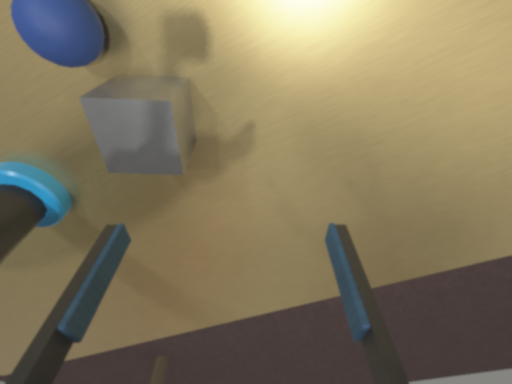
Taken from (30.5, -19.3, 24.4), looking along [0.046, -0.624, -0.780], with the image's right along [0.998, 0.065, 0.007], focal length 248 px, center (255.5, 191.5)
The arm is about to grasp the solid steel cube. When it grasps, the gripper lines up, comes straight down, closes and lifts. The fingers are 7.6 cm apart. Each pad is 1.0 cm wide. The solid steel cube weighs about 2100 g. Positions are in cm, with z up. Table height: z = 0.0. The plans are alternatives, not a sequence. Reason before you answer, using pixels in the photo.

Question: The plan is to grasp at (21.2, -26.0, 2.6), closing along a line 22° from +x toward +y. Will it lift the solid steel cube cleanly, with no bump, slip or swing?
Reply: Open fingertips: (100, 101) and (178, 71)
Their height above the table: 2.6 cm
Way in: clear.
The fingers overlap it by 3.8 cm from their tips.
They meet a corner or a slope.
That's too steep for friction to hold.
Answer: No

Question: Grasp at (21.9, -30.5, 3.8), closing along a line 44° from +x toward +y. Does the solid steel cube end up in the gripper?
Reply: Open fingertips: (129, 164) and (179, 115)
Their height above the table: 3.8 cm
Way in: a finger hits the solid steel cube at (167, 124).
Answer: No.
